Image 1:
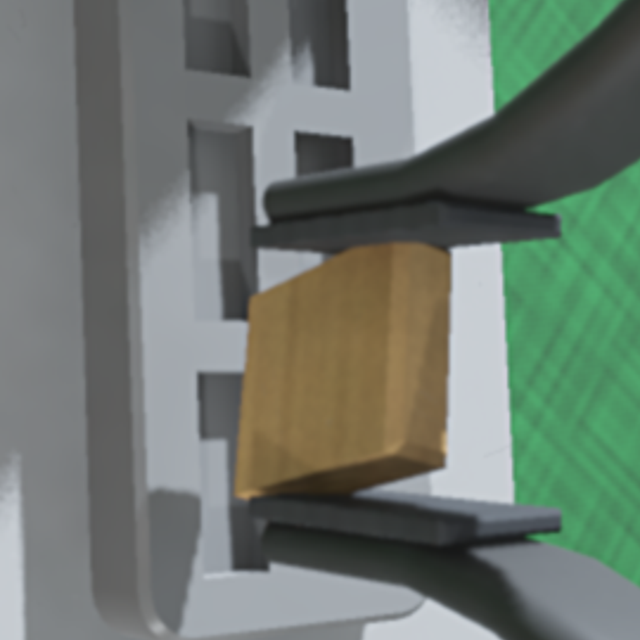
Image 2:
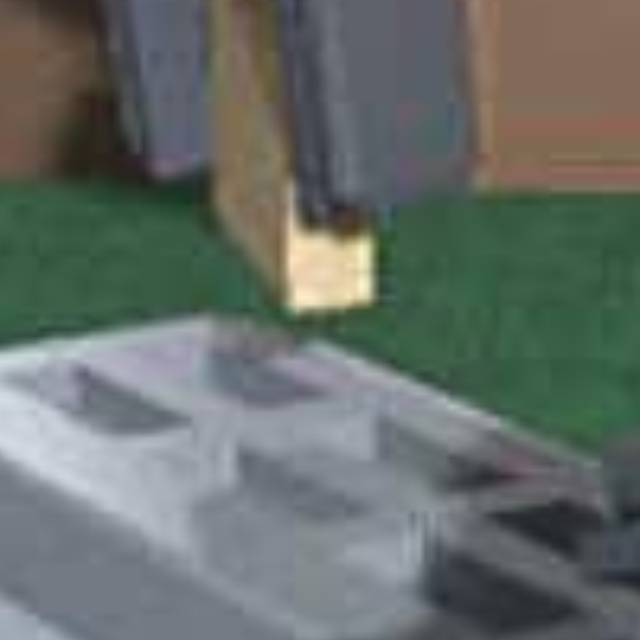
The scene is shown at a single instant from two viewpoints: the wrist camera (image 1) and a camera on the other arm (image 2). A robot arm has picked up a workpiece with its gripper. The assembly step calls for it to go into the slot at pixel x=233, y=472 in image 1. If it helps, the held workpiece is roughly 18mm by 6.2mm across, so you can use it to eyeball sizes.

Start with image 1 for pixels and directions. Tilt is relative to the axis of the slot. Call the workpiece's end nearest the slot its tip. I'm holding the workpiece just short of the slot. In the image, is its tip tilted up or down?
Down

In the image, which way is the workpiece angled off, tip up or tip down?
Tip down

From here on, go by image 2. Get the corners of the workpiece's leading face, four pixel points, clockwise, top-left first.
(230, 224), (284, 218), (355, 307), (298, 314)

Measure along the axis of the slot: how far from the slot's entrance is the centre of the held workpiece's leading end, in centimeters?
0.9 cm

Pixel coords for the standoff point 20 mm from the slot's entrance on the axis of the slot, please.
(218, 107)

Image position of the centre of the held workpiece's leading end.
(291, 265)

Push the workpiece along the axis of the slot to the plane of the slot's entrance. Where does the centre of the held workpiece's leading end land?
(295, 387)

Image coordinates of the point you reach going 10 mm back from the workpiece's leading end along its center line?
(290, 135)

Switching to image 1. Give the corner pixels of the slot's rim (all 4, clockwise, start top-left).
(196, 371), (262, 370), (270, 572), (203, 578)

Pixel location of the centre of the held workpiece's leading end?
(265, 404)

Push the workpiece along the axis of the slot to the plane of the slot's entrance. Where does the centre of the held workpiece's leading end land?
(212, 409)

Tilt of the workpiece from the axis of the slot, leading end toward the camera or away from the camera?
Toward

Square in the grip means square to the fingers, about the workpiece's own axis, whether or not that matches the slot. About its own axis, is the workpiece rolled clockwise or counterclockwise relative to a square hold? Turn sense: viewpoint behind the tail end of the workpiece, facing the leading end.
Clockwise

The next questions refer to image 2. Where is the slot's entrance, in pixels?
(231, 373)

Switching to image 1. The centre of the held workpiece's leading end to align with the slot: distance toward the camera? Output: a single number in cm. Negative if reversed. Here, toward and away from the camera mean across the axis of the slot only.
-0.2

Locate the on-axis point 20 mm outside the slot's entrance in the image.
(358, 469)

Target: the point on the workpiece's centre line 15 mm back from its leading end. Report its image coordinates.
(373, 364)

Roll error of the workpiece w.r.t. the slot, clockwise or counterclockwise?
Clockwise

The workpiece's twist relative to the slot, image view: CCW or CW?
CW

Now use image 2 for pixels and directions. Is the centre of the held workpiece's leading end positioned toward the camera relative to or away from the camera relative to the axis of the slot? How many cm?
Toward, 0.4 cm

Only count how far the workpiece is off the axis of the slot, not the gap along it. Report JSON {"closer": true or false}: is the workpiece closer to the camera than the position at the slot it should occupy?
{"closer": true}

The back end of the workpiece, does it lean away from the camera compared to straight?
No

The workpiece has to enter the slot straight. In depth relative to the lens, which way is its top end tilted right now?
Toward the lens
